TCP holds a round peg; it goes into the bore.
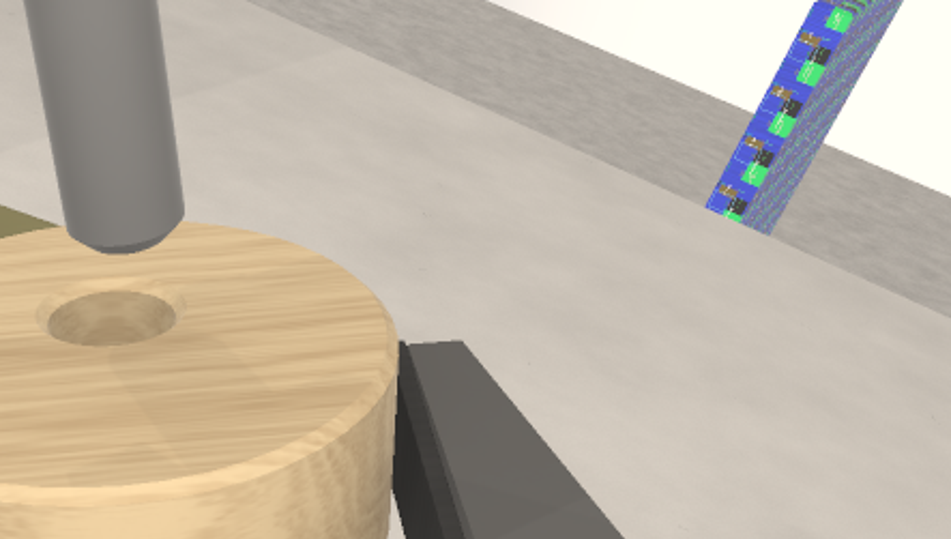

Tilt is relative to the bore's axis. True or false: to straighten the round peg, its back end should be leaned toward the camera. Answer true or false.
false
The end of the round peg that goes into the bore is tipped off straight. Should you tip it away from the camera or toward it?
toward
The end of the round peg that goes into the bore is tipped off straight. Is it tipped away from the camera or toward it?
away
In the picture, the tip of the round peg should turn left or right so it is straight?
left
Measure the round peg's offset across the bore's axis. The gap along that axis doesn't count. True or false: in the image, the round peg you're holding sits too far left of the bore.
False
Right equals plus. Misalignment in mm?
2.5 mm
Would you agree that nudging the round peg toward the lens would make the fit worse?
Yes
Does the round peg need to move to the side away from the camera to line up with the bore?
Yes
